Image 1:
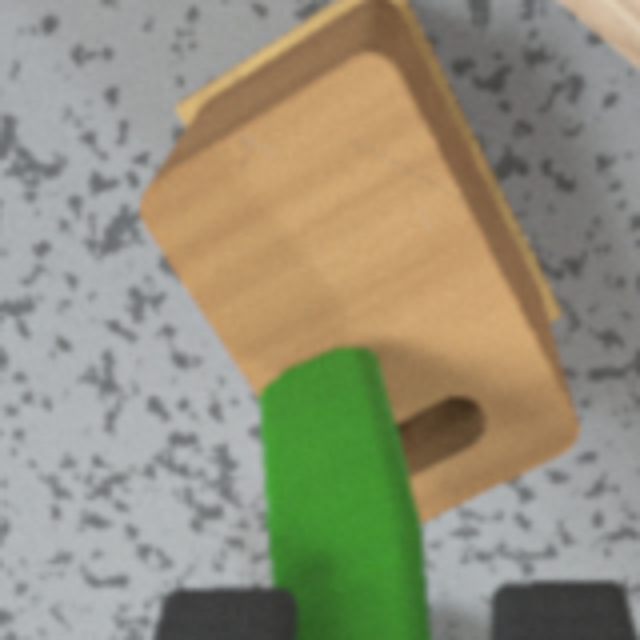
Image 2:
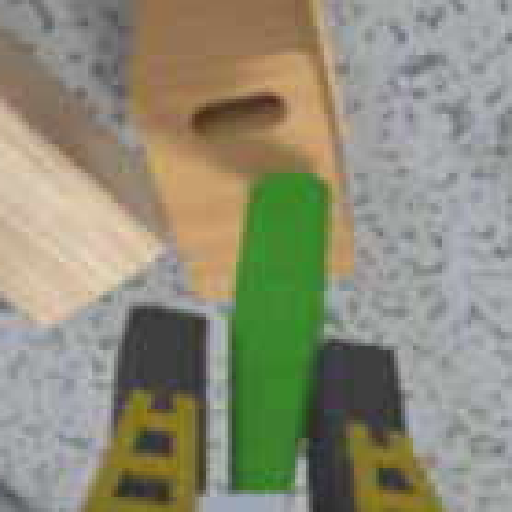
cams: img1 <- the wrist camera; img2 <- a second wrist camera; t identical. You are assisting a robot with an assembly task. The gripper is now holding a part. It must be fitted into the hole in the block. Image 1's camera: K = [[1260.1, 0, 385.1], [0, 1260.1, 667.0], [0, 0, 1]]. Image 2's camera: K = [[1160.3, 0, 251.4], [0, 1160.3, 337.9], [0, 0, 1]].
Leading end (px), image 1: [316, 367]
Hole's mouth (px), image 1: [420, 442]
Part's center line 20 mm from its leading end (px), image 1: [330, 456]
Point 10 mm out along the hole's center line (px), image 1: [422, 483]
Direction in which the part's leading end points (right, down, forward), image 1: [-0.11, -0.60, 0.79]
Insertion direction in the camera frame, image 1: [0.01, -0.56, 0.83]
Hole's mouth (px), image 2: [239, 116]
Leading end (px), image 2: [290, 178]
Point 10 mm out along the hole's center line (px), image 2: [240, 154]
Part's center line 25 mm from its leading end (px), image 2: [281, 272]
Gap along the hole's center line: 0.6 mm
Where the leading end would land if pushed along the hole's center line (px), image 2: [290, 176]
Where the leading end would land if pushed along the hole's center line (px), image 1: [317, 365]
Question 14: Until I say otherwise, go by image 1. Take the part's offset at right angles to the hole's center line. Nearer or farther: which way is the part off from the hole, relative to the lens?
Nearer
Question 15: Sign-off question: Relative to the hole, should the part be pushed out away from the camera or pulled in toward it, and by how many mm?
Out away from the camera, 8.0 mm
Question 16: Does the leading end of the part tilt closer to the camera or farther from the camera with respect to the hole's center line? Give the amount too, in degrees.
2.2° closer
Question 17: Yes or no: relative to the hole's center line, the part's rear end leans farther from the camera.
Yes
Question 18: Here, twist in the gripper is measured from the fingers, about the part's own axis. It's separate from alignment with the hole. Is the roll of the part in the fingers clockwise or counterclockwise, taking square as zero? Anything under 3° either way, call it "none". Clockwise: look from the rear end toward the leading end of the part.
Counterclockwise
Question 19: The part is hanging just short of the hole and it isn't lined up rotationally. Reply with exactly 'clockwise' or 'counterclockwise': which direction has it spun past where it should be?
clockwise
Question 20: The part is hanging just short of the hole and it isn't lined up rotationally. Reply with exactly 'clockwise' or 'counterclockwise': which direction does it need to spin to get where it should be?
counterclockwise
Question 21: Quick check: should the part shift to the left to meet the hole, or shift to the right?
It should shift to the right.
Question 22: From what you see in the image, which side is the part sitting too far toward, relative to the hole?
The left
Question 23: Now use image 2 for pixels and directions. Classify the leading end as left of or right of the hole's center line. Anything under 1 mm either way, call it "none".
Right
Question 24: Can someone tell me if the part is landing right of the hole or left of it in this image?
It's landing right of it.
